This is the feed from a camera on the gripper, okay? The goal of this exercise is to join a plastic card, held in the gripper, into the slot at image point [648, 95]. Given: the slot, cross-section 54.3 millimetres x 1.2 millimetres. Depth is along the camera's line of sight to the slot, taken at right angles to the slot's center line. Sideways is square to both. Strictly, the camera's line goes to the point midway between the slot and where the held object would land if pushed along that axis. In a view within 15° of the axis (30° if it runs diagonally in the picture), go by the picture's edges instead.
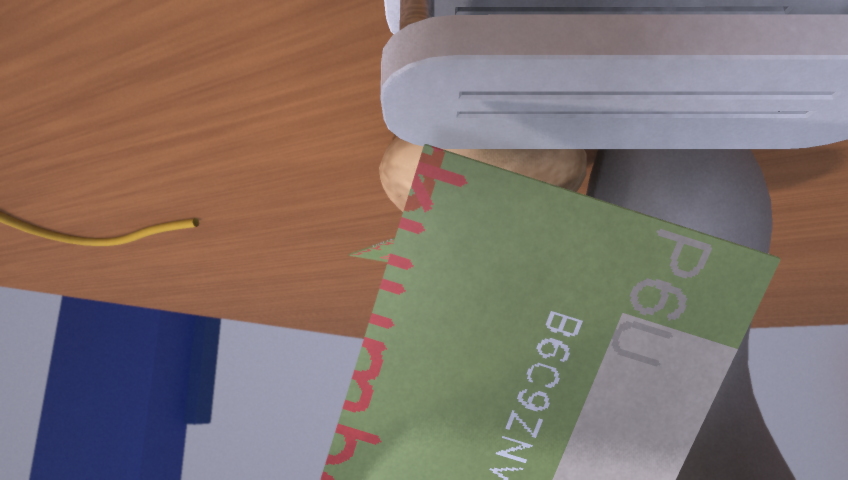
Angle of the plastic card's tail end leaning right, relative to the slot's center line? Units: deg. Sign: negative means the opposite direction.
-27

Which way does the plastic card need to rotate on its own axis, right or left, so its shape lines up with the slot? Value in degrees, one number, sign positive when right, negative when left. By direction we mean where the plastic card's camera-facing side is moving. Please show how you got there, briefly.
Across its leading end, its midline runs from [433, 146] to [770, 254]
Matched to the slot, that would run from [434, 146] to [774, 255]
So it's rolled about 2° right
Final answer: -2

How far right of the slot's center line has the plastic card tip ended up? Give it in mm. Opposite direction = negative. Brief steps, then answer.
Leading end at [603, 200], slot at [648, 95]
Gap along the axis ≈ 15.2 mm
Pushed straight in, it lands at [594, 105]
Its miss has a component of 54.7 px left
Scale that way ≈ 7.25 px/mm
Offset = 54.7 / 7.25 = 7.5 mm
Final answer: -7.5

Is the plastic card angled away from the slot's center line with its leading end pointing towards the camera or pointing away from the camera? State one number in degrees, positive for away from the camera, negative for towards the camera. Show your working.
If it were straight, the plastic card would be seen about 72° from end-on
It's seen about 92° from end-on
Its tail end leans 92 - 72 = 20° away from the camera, so its leading end points towards the camera
Final answer: -20
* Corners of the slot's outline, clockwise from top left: [469, 93], [831, 93], [825, 97], [469, 97]
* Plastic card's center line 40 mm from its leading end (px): [510, 437]
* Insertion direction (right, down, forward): [0.00, -0.96, 0.26]
